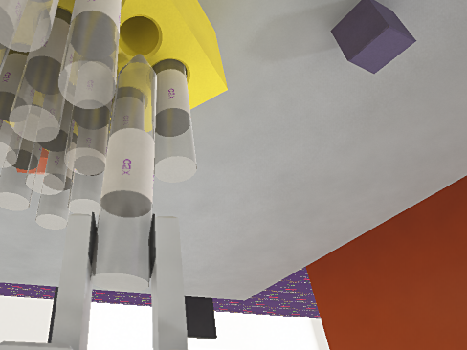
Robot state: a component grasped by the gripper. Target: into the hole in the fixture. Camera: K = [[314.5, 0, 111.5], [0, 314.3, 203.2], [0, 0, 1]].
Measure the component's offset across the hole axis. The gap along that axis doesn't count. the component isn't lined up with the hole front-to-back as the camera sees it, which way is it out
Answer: back, away from the camera
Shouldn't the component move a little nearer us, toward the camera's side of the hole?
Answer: Yes
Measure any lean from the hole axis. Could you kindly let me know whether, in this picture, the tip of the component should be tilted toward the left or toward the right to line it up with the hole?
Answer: The tip should be tilted toward the left.
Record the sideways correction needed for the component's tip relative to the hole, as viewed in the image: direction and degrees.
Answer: Left, 3.0°
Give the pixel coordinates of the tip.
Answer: [139, 58]
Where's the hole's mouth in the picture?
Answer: [138, 39]
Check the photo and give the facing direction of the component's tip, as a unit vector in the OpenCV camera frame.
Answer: [0.10, -0.85, 0.51]
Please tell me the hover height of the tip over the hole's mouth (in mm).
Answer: 4
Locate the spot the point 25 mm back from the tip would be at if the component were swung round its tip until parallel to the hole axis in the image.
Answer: [138, 93]
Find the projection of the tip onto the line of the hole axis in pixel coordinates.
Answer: [137, 44]
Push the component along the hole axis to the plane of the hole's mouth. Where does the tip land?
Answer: [139, 53]
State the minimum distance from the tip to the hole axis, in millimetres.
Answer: 7
